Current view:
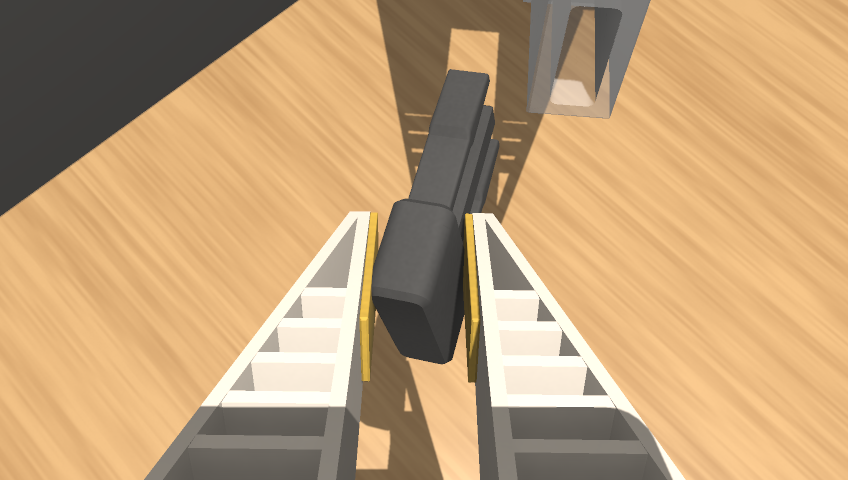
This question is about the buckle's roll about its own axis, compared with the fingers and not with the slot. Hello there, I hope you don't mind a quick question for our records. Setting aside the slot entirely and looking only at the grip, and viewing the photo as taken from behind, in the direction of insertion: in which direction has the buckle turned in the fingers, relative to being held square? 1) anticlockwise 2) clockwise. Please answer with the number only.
1

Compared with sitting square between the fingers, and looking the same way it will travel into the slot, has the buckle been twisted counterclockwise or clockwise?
counterclockwise

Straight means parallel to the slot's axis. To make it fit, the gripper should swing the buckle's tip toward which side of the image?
Left

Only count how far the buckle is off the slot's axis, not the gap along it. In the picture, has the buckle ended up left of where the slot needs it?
Yes

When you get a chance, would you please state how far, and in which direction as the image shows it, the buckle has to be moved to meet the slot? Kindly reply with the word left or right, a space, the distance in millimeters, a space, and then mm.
right 18.0 mm

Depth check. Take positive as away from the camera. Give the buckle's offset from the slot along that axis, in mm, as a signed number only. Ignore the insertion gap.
+9.9

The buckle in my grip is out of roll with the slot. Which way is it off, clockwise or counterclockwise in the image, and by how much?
Counterclockwise, by 10°.
